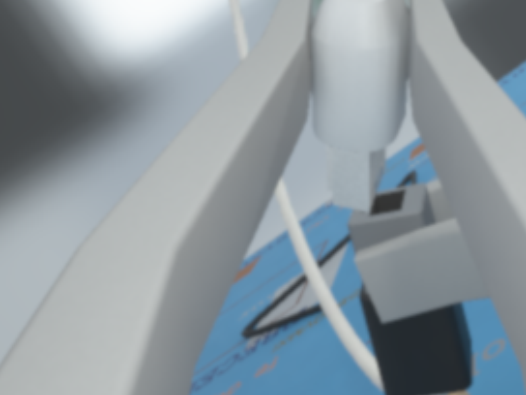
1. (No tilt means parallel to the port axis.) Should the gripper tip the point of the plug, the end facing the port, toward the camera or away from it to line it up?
Toward the camera
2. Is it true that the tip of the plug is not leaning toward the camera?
Yes
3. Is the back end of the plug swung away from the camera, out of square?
No
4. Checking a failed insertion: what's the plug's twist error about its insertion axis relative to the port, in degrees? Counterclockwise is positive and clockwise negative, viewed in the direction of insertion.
-10.5°
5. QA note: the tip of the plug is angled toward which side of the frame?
Left
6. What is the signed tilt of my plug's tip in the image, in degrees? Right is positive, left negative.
-11.9°
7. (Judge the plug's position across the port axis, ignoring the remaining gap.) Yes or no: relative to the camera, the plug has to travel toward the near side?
No
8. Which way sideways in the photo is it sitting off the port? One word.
left
